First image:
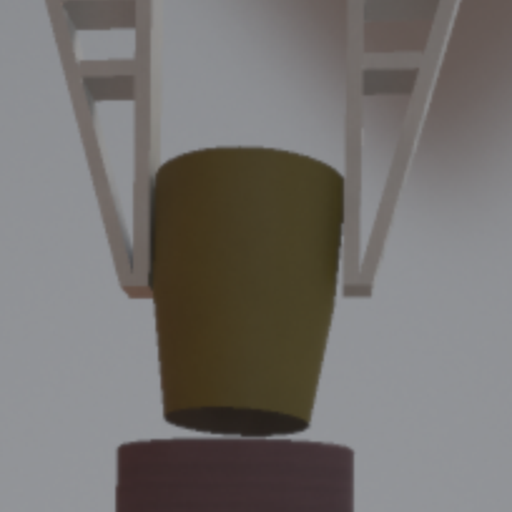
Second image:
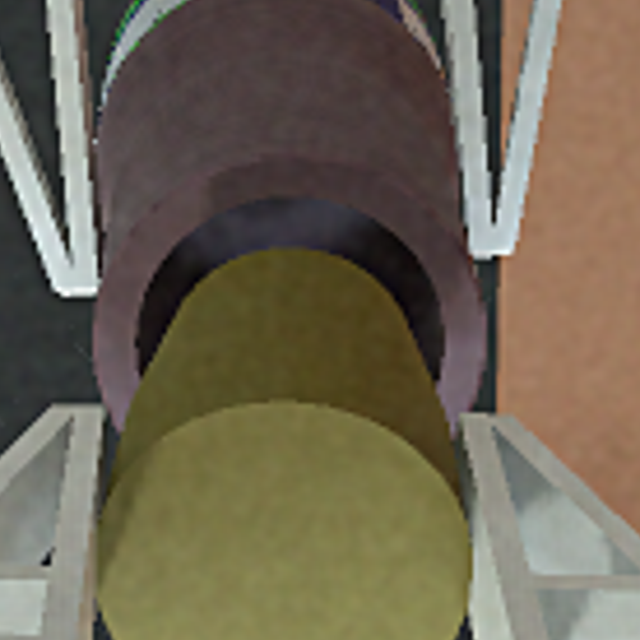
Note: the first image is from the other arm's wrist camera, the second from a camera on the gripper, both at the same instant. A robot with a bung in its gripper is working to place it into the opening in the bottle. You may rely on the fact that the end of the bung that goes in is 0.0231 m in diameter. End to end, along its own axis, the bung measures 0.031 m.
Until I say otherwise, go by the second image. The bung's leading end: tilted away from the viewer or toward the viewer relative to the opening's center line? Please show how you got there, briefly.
If it were straight, the bung would be seen about 21° from end-on
It's seen about 26° from end-on
Its tail end leans 26 - 21 = 5° away from the viewer, so its leading end points toward the viewer
=> Toward
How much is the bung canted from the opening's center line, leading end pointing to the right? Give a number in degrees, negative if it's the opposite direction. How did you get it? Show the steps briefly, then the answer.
Leading end at [289, 362]
30 mm back along its center line: [282, 567]
If it were straight, that would be at [300, 527]
The difference has a component of 20.4 px to the left
At about 15.65 px/mm, that's 20.4 / 15.65 = 1.3 mm
Its tail end leans asin(1.3 / 30) = 2° that way, so its leading end points to the right
=> 2
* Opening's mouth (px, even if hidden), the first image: [235, 448]
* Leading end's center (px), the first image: [236, 422]
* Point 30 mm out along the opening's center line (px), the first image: [239, 208]
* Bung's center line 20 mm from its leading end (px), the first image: [246, 266]
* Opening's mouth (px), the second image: [290, 346]
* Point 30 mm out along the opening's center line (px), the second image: [300, 506]
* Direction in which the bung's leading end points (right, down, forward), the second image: [0.03, -0.51, 0.86]
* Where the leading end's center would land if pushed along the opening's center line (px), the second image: [288, 346]
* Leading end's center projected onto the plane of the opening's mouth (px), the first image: [236, 448]
